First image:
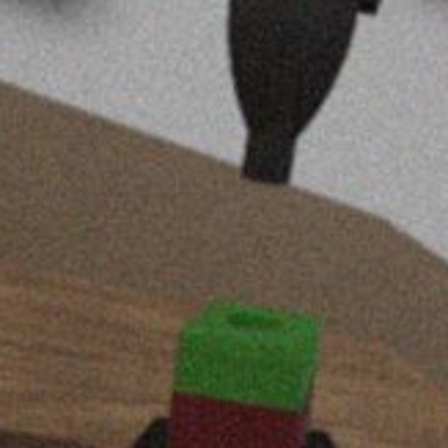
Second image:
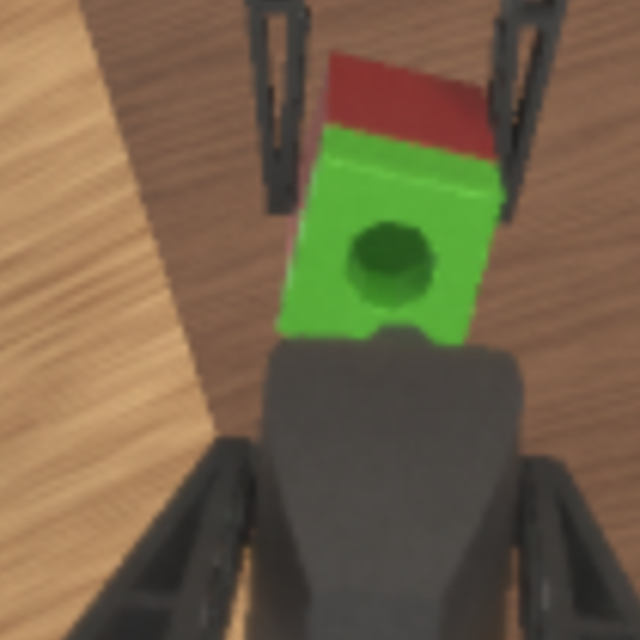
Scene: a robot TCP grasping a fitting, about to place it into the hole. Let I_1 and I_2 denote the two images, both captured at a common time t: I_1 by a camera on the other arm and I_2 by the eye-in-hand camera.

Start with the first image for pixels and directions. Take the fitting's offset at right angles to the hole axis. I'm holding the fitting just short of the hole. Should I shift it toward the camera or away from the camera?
I should shift it away from the camera.

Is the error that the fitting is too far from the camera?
No

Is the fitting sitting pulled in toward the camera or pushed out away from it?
Pulled in toward the camera, 2.0 mm.

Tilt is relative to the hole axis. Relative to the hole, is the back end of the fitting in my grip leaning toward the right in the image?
Yes

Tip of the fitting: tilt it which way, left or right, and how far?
3° to the right

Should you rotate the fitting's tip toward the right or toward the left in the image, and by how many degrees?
Toward the right, 3°

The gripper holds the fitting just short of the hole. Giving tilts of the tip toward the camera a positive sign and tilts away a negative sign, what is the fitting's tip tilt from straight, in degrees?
-10°

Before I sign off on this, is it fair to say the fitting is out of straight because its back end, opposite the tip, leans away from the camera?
No
